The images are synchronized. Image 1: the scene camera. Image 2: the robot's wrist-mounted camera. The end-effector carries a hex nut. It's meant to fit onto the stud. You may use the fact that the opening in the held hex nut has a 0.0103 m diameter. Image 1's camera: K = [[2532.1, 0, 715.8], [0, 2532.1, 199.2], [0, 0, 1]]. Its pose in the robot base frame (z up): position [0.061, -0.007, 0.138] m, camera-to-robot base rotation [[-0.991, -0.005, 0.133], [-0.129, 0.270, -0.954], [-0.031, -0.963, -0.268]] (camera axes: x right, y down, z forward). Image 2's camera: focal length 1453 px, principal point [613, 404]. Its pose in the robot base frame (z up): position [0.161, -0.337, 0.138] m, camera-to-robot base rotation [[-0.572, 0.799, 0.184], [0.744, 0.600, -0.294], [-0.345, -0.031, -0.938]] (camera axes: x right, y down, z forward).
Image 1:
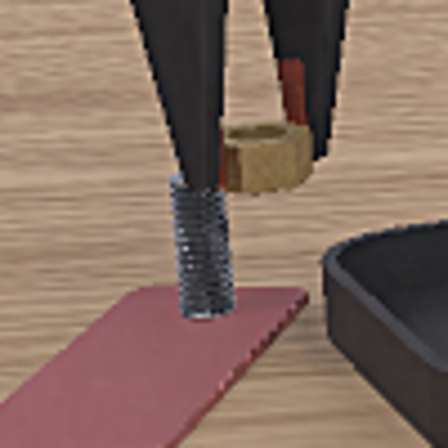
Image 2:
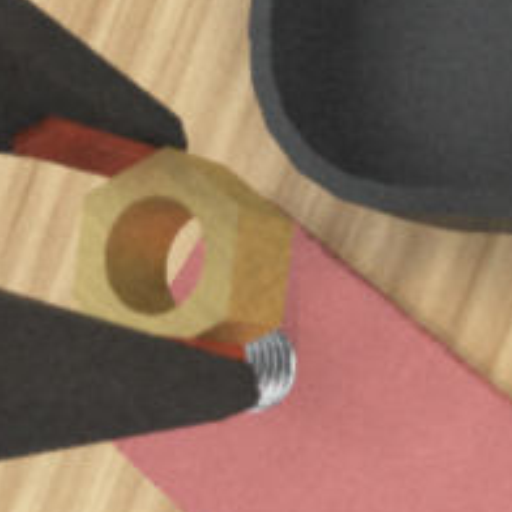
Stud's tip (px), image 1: [196, 175]
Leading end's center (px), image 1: [260, 181]
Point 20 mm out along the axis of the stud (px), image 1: [186, 62]
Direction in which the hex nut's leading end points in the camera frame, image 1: [0.03, 0.96, 0.27]
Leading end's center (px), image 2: [214, 267]
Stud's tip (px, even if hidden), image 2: [107, 351]
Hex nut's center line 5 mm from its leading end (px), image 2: [179, 260]
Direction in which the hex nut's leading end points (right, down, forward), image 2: [0.35, 0.03, 0.94]
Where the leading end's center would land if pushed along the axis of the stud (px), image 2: [216, 267]
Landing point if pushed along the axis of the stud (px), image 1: [260, 183]
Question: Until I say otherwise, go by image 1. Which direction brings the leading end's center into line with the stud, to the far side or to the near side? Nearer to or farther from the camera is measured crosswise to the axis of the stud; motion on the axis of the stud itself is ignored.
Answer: Far side
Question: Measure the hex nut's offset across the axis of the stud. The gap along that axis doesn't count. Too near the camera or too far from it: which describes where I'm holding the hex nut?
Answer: Too near the camera.
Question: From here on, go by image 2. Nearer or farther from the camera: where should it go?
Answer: farther
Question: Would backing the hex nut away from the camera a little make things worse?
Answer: No
